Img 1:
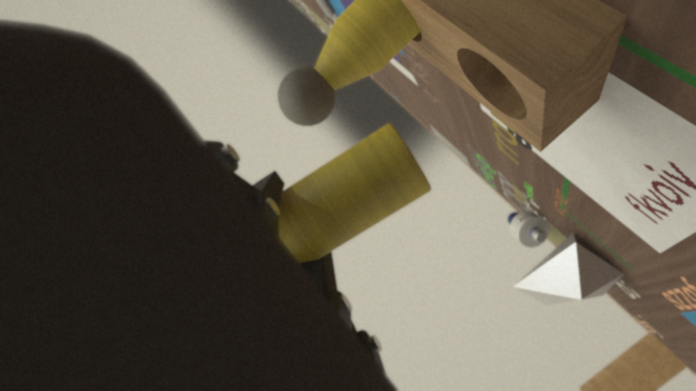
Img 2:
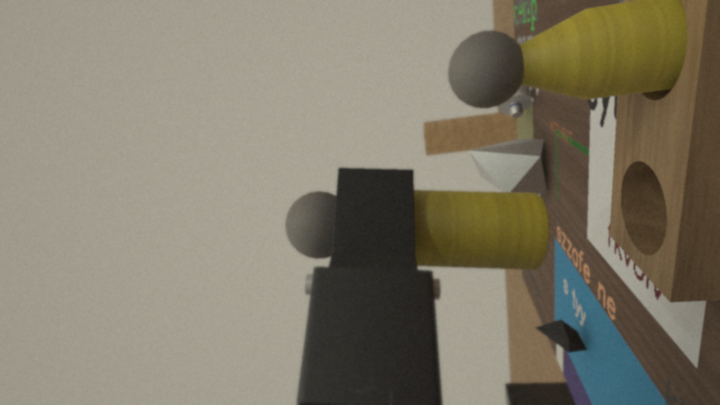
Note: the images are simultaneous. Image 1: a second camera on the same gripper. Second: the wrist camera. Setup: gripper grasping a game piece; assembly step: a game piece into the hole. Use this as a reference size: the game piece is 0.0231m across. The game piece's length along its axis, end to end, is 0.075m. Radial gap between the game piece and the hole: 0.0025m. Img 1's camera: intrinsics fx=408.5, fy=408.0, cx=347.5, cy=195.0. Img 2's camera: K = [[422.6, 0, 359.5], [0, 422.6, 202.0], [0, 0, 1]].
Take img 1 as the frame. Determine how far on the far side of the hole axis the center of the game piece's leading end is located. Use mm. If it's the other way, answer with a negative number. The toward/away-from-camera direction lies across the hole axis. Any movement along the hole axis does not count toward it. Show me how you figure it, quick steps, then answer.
Img 1: leading end at (410, 156), hole at (490, 84)
Img 2: leading end at (534, 231), hole at (641, 208)
Let g be the gap along the axis, d the offset away from img 1's camera, and s the offset downward in img 1
s ≈ -0.6 mm
In img 1 it looks 28.5 mm out along the axis: 0.96 g + 0.29 d = 28.5
In img 2 it looks 4.2 mm across the axis (down is positive): -0.77 d + 0.64 s = 4.2
Solving: g = 31.5 mm, d = -6.0 mm
So: -6.0
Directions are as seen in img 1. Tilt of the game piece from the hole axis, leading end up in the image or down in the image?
Down
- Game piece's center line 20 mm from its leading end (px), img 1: (352, 192)
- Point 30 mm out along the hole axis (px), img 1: (415, 155)
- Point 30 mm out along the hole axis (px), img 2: (535, 217)
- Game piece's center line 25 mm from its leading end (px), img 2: (450, 228)
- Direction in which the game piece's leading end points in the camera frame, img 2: [1.00, 0.03, -0.04]
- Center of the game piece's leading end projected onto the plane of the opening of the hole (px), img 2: (650, 222)
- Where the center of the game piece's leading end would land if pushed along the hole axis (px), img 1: (493, 78)
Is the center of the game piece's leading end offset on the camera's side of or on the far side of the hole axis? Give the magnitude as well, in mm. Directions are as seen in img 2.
4.3 mm to the camera's side
